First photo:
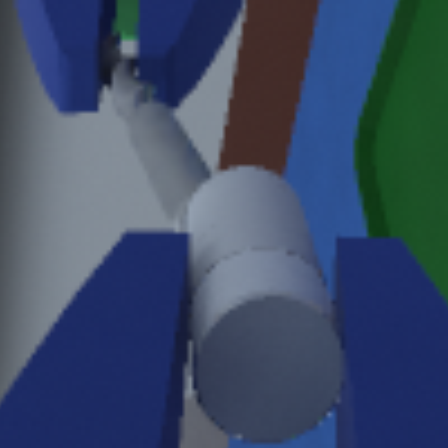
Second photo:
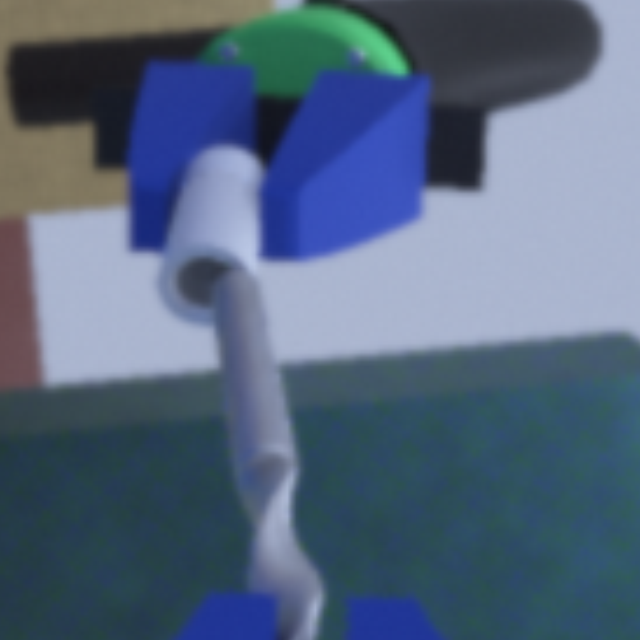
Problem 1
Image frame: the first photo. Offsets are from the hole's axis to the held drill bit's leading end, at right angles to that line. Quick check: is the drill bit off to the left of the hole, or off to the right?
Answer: It's off to the left.
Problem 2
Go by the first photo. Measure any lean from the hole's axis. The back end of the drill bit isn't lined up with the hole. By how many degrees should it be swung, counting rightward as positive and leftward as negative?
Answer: +10°
